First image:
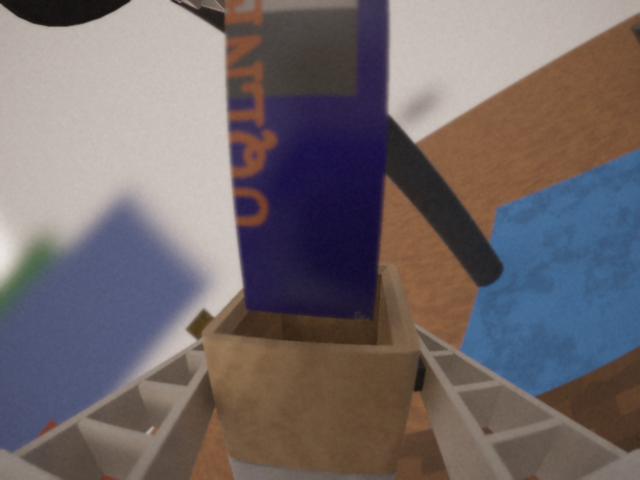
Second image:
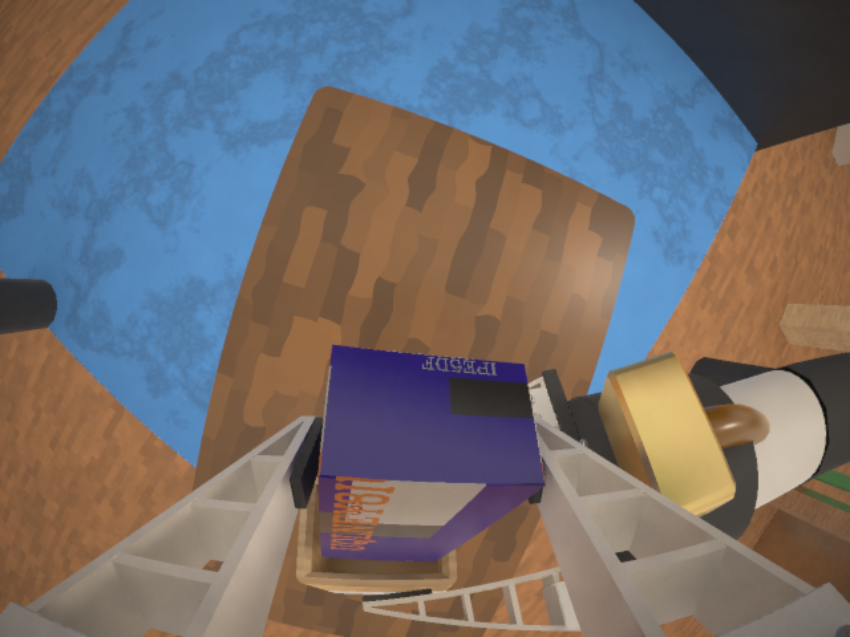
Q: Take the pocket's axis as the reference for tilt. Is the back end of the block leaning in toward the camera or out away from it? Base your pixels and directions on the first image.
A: toward
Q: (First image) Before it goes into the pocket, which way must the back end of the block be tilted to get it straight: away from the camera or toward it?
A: The back end must be tilted 12° away from the camera.
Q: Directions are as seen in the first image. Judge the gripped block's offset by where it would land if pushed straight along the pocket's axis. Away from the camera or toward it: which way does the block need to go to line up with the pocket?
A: away
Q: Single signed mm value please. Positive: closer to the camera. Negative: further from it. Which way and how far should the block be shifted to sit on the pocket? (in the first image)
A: -1.7
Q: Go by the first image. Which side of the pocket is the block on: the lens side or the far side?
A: the lens side
